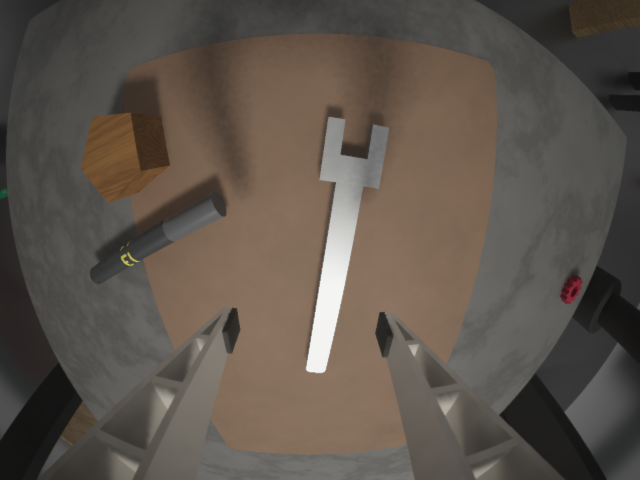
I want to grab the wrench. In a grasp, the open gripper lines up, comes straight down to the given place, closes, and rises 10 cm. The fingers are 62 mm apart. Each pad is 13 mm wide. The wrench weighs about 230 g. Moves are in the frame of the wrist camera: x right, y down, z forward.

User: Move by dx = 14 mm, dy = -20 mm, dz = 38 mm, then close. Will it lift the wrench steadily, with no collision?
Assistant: No.

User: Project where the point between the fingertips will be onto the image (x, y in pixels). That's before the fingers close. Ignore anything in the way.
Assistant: [335, 269]

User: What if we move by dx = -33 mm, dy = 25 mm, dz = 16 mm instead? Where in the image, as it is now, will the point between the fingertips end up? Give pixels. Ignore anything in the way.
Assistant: [248, 354]

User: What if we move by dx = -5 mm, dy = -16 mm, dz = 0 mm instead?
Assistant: [295, 287]

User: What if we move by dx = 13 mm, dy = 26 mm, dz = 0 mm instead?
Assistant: [335, 373]

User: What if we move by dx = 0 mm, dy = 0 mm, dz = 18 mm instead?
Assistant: [309, 311]
